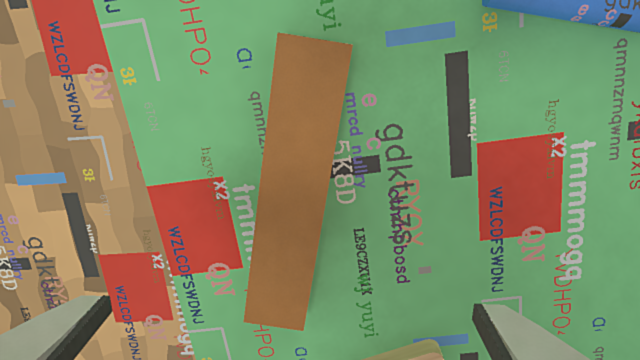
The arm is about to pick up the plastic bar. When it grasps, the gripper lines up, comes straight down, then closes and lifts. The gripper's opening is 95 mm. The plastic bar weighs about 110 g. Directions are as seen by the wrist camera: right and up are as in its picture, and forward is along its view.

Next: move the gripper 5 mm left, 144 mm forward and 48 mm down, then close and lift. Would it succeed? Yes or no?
No

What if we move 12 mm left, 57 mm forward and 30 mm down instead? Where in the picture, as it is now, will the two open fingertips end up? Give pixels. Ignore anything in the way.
[152, 336] and [390, 342]

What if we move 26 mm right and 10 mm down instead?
[211, 339] and [573, 348]

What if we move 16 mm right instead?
[170, 302] and [531, 310]

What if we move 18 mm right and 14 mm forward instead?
[194, 289] and [514, 296]
